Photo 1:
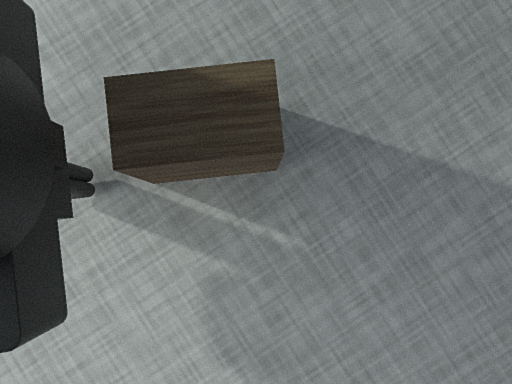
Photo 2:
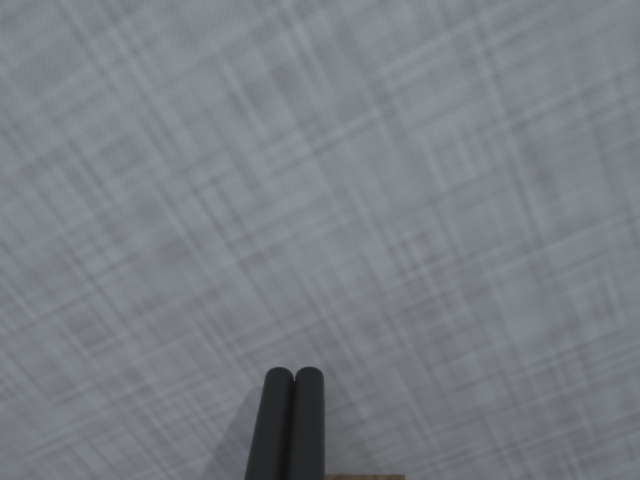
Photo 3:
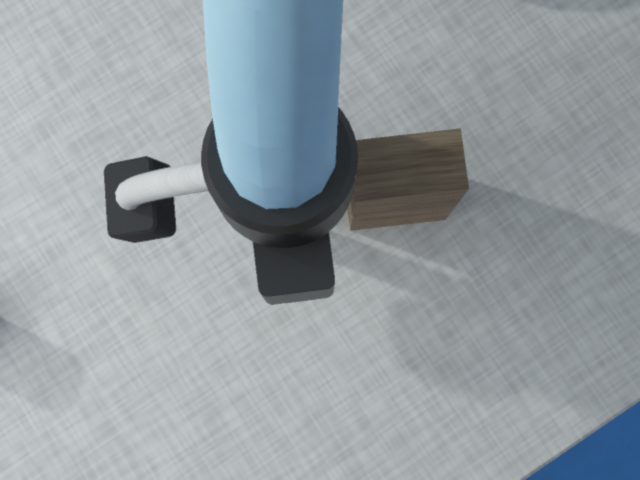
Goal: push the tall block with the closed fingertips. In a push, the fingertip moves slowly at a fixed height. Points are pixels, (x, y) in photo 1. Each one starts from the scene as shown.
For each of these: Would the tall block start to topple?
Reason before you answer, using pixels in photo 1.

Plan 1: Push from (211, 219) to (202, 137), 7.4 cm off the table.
Center of mass: (204, 131)
The push is 7.4 cm up, and the edge of the base is 1.7 cm past the center of mass.
Tipping takes table friction over about 0.2, and most tables have more.
Answer: Yes.

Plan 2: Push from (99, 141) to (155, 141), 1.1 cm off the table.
Center of mass: (204, 131)
The push is 1.1 cm up, and the edge of the base is 3.1 cm past the center of mass.
Tipping takes table friction over about 2.8, and most tables have less.
Answer: No.
